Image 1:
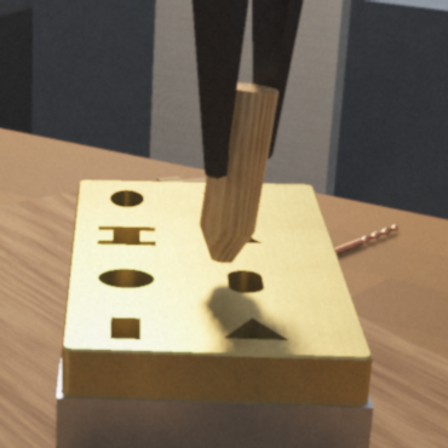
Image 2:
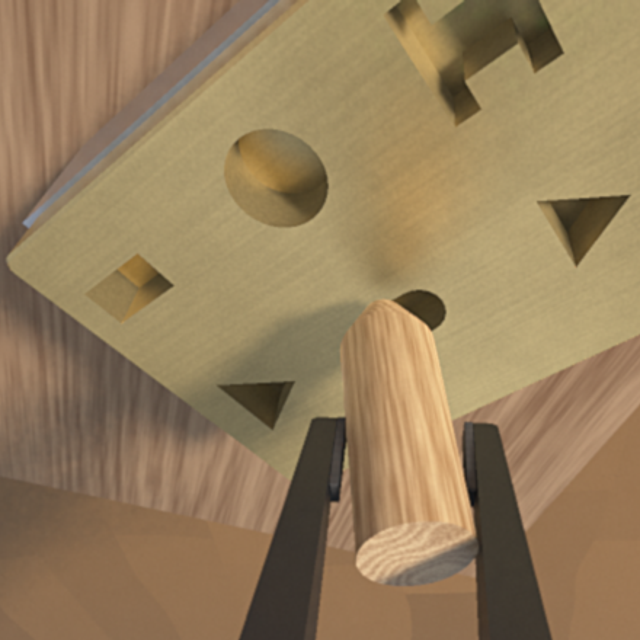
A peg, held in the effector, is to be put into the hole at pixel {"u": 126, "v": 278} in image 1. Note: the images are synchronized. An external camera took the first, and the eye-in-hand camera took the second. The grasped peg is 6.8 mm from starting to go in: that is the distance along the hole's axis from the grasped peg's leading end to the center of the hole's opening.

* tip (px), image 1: [221, 260]
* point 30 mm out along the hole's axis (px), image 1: [129, 192]
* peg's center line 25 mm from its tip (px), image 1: [233, 187]
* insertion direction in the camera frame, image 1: [0.01, 0.91, 0.41]
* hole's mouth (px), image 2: [276, 181]
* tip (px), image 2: [382, 313]
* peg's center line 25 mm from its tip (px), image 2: [394, 400]
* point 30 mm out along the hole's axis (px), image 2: [246, 274]
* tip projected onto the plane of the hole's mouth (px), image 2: [383, 294]
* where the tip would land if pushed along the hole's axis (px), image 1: [220, 279]

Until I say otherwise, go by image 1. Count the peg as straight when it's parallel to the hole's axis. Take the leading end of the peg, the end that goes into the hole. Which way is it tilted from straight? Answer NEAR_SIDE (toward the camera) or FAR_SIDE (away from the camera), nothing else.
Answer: NEAR_SIDE

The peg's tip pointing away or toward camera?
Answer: toward

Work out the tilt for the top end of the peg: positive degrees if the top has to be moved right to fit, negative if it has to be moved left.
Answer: -6°

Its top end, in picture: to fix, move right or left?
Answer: left
